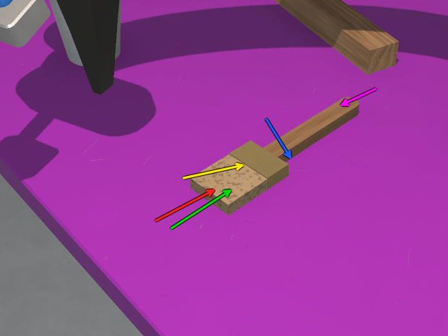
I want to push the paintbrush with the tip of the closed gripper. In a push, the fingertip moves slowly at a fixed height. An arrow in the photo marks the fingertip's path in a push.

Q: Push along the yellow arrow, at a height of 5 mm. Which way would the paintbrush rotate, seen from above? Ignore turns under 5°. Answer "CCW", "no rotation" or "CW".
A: CCW
